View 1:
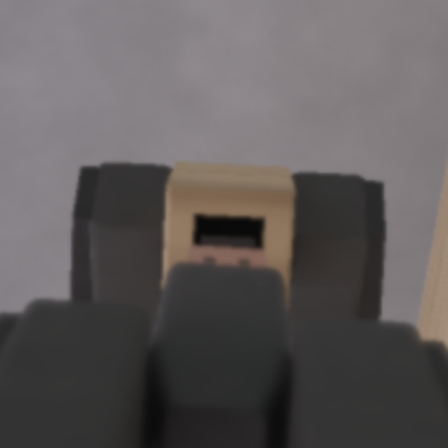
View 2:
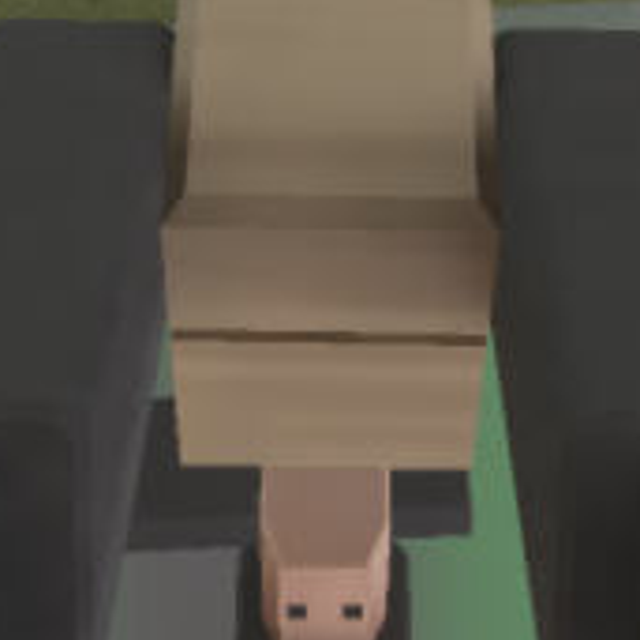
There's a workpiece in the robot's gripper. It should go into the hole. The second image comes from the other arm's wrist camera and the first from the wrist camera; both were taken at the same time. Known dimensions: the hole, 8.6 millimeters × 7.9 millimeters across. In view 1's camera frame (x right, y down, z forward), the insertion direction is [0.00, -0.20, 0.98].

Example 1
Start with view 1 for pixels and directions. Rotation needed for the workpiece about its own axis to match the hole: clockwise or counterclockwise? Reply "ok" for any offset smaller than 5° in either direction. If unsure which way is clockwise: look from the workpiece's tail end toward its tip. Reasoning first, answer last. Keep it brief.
Across its tip, its midline runs from (187, 278) to (263, 283)
Matched to the hole, that would run from (187, 278) to (263, 282)
So it's rolled about 1° clockwise
Answer: ok
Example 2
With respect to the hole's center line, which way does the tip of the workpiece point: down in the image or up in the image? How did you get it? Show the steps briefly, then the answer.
Tip at (225, 280)
30 mm back along its center line: (219, 374)
If it were straight, that would be at (220, 352)
The difference has a component of 21.8 px down in the image
At about 11.39 px/mm, that's 21.8 / 11.39 = 1.9 mm
Its tail end leans asin(1.9 / 30) = 4° that way, so its tip points up in the image
Answer: Up
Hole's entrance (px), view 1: (227, 247)
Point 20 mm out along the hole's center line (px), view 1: (225, 281)
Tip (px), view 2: (325, 511)
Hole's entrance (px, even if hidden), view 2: (328, 347)
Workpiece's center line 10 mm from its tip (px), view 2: (323, 590)
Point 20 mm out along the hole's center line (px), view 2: (325, 514)
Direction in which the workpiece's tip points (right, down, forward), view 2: [0.02, -0.71, -0.71]
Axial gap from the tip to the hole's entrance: 19.7 mm
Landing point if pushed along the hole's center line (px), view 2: (328, 347)
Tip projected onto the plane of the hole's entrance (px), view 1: (227, 247)
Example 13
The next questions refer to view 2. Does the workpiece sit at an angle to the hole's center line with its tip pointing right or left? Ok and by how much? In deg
0°
